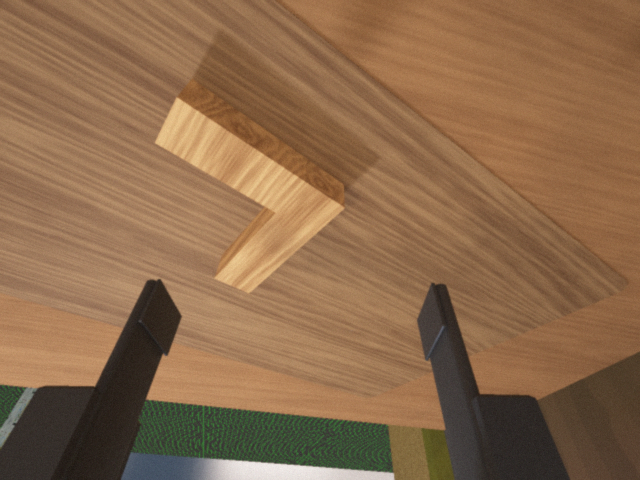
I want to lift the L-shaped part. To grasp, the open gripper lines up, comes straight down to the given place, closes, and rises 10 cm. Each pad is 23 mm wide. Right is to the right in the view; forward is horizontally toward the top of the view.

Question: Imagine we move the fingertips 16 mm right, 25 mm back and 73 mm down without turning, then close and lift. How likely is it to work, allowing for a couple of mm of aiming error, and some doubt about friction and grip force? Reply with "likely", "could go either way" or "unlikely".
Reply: unlikely

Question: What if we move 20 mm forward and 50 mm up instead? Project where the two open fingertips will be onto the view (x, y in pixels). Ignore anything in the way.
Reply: (59, 446) and (495, 457)

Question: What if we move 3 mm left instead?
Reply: (164, 298) and (415, 302)

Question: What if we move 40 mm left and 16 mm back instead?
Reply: (84, 320) and (309, 324)
